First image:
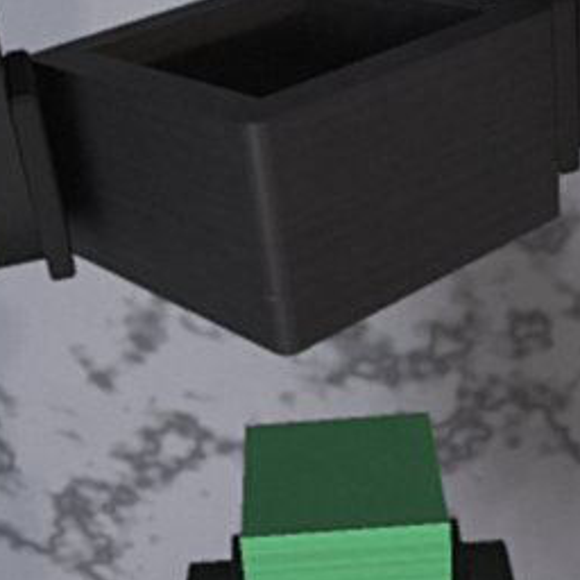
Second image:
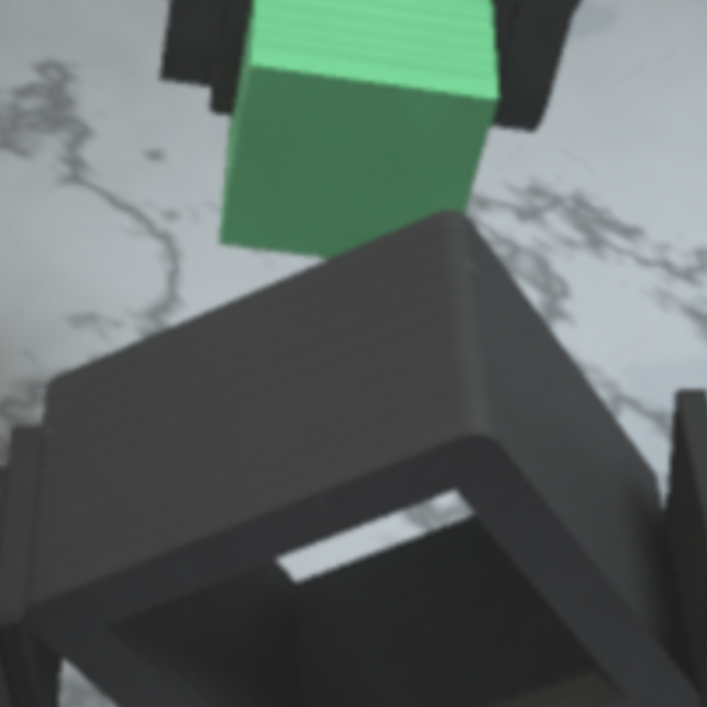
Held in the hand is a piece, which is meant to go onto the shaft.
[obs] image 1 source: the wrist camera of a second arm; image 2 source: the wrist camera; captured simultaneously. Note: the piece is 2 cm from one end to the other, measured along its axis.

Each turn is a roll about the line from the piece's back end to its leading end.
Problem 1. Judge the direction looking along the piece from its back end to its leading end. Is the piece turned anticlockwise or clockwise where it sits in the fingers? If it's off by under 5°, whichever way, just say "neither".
Anticlockwise
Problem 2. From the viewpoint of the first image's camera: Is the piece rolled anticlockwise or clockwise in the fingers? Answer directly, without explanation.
Anticlockwise
